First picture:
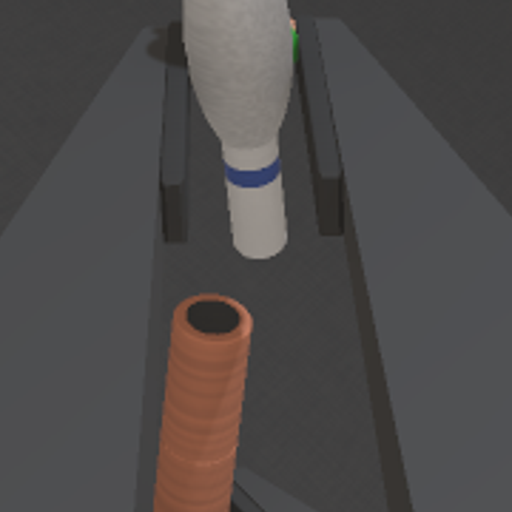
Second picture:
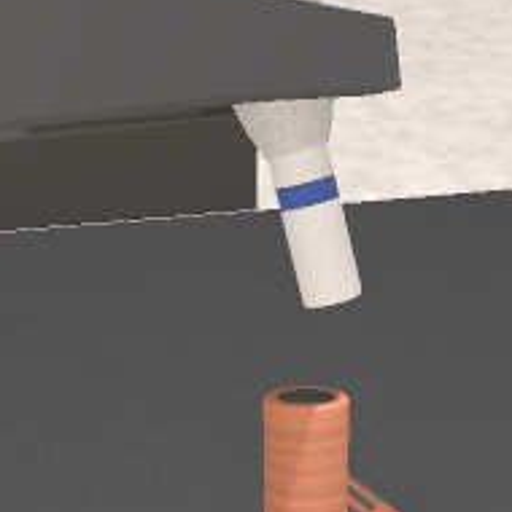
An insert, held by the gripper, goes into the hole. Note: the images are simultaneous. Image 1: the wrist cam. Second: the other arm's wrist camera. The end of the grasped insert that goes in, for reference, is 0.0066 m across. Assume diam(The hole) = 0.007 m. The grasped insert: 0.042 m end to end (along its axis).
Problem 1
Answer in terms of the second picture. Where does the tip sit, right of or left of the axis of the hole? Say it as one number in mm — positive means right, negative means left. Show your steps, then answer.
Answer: Tip at (333, 299), hole at (306, 396)
Gap along the axis ≈ 12.2 mm
Pushed straight in, it lands at (332, 404)
Its miss has a component of 26.4 px right
Scale that way ≈ 8.63 px/mm
Offset = 26.4 / 8.63 = 3.1 mm
=> 3.1
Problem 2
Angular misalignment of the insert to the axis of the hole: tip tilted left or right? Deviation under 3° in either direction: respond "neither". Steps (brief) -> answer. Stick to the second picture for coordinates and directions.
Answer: Tip at (333, 299)
20 mm back along its center line: (289, 120)
If it were straight, that would be at (334, 115)
The difference has a component of 45.3 px left
At about 9.34 px/mm, that's 45.3 / 9.34 = 4.9 mm
Its back end leans asin(4.9 / 20) = 14° that way, so its tip points right
=> right
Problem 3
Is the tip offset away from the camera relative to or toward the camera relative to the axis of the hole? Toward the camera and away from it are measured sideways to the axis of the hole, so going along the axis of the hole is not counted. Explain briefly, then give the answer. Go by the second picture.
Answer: The second picture: tip at (333, 299), hole at (306, 396)
The first picture: tip at (260, 240), hole at (212, 316)
Let g be the gap along the axis, d the offset away from the second picture's camera, and s the offset to the right in the second picture
s ≈ 3.1 mm
In the second picture it looks 10.9 mm out along the axis: 0.97 g + 0.26 d = 10.9
In the first picture it looks 4.7 mm across the axis (right is positive): -0.67 d + 0.74 s = 4.7
Solving: g = 12.2 mm, d = -3.6 mm
=> toward
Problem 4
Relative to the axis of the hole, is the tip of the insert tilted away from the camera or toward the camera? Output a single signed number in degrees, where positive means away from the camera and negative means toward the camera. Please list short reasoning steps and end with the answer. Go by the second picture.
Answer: If it were straight, the insert would be seen about 80° from end-on
It's seen about 80° from end-on
Its back end leans 80 - 80 = 0°
=> 0
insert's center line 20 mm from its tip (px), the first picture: (245, 107)
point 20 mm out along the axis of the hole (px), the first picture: (228, 177)
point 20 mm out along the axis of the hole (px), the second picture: (306, 225)
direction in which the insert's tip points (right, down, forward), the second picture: [0.24, 0.93, 0.27]
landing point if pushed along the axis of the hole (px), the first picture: (249, 324)
